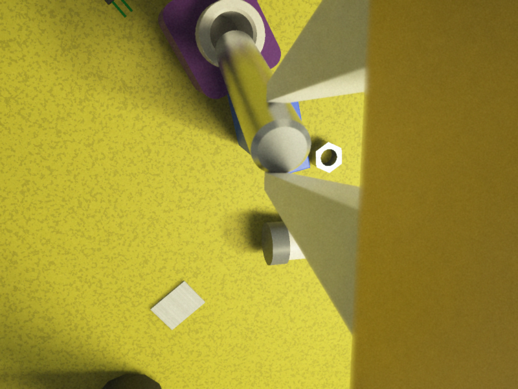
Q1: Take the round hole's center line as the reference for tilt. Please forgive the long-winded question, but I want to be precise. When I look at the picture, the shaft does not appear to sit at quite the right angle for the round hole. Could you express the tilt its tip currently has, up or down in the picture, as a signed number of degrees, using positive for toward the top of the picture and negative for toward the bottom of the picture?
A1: +17°
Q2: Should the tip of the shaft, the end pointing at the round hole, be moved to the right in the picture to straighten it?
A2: No
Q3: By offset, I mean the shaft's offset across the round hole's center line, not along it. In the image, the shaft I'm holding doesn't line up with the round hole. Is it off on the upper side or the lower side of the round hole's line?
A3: lower
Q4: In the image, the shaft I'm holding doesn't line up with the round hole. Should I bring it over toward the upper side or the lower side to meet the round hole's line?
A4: upper
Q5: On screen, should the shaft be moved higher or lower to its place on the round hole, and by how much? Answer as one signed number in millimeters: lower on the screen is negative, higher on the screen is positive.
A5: +8 mm
